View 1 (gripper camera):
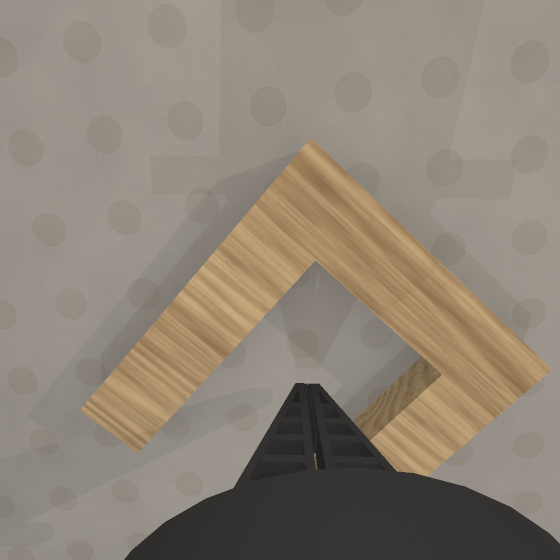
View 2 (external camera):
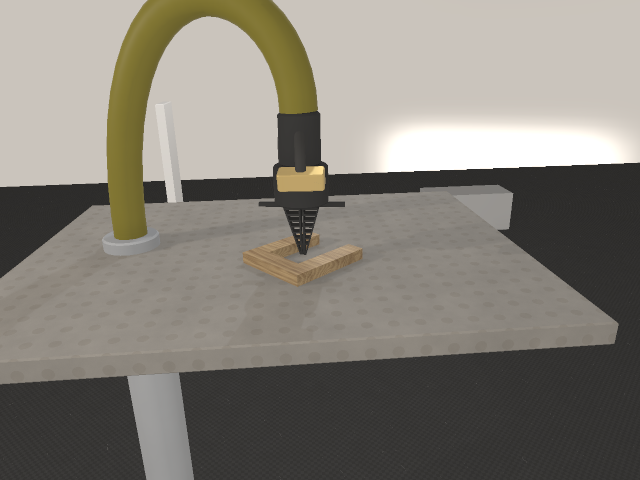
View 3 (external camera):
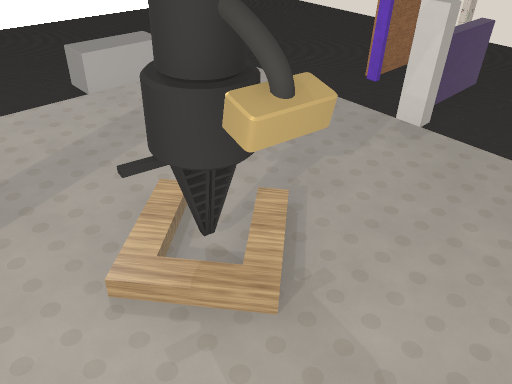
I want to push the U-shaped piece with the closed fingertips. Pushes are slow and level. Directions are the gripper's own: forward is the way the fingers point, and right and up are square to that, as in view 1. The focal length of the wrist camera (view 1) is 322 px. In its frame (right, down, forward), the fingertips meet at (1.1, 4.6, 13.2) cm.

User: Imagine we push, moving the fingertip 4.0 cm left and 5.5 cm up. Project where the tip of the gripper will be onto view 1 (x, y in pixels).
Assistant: (206, 255)

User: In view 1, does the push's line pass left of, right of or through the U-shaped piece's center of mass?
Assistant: Left of it

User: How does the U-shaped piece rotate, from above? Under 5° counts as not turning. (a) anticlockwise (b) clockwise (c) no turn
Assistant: b
